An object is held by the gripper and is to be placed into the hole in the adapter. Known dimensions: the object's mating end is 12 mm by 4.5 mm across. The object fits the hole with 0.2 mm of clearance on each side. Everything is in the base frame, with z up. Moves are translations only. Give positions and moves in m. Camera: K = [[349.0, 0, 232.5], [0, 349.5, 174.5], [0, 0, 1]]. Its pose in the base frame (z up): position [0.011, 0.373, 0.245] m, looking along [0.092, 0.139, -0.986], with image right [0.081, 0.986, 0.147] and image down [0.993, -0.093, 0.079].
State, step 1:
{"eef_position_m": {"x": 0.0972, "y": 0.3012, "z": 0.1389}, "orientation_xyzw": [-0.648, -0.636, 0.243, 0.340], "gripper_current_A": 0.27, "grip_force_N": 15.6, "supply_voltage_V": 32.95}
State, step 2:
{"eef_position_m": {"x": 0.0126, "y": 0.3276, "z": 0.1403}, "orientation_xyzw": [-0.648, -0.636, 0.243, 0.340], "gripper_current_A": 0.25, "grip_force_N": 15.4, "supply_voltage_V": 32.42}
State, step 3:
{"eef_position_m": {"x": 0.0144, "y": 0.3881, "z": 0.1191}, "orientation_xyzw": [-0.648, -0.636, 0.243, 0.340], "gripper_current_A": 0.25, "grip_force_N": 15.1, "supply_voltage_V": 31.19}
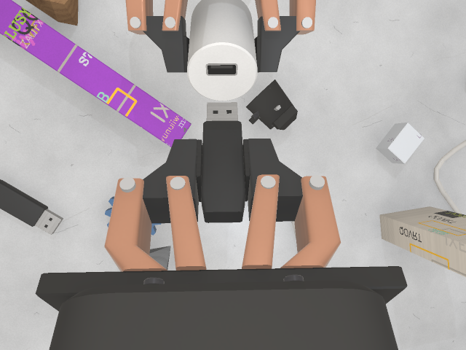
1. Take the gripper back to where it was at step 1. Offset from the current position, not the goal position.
{"x": 0.0828, "y": -0.0869, "z": 0.0198}
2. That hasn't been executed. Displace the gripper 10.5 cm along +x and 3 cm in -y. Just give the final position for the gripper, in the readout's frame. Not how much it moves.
{"x": 0.1194, "y": 0.3581, "z": 0.1191}
